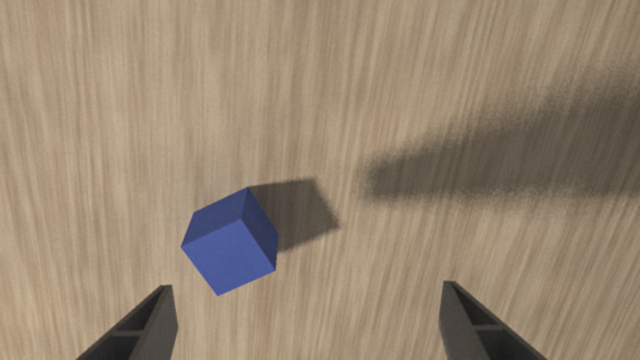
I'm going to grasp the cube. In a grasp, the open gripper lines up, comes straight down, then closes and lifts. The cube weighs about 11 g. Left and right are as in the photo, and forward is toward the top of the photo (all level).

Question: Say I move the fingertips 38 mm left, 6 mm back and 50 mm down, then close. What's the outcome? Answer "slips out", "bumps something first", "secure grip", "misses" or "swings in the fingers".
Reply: secure grip

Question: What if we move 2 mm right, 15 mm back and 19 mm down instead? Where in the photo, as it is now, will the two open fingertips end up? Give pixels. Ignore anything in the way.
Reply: [202, 305] and [429, 302]

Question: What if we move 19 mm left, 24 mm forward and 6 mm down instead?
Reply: [97, 220] and [375, 217]

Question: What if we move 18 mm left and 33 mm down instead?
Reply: [144, 241] and [365, 238]
